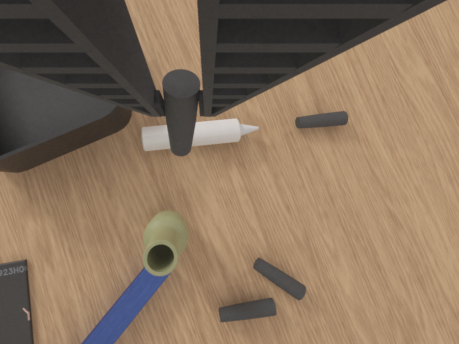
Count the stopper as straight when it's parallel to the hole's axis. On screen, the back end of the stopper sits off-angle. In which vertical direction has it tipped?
Up
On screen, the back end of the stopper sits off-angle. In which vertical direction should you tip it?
Down
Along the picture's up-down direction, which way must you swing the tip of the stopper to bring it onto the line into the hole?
Upward
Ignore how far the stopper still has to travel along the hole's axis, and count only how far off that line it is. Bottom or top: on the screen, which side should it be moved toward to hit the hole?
bottom
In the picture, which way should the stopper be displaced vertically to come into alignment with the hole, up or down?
Down
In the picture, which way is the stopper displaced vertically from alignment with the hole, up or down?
Up
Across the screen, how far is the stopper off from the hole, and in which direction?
9.1 mm to the right
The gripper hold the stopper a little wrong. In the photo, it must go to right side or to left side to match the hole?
Left side
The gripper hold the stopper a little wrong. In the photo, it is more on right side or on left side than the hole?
Right side
